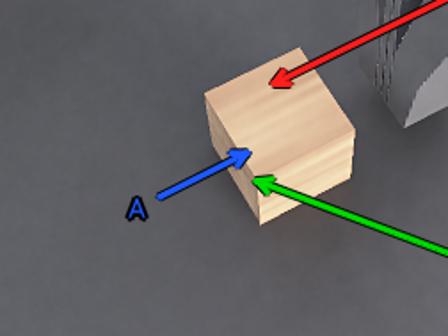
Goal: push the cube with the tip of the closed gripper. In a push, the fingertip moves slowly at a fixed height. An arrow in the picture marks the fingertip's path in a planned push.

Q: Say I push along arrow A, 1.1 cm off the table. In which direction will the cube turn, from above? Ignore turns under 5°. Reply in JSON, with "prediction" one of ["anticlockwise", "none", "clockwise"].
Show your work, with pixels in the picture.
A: The push goes from (159, 197) to (246, 152).
In the picture, it goes mostly right.
The center of mass is at (279, 137).
The push's line passes through the center of mass.
Pushing right, through the center of mass, slides it with almost no turn.
Answer: {"prediction": "none"}
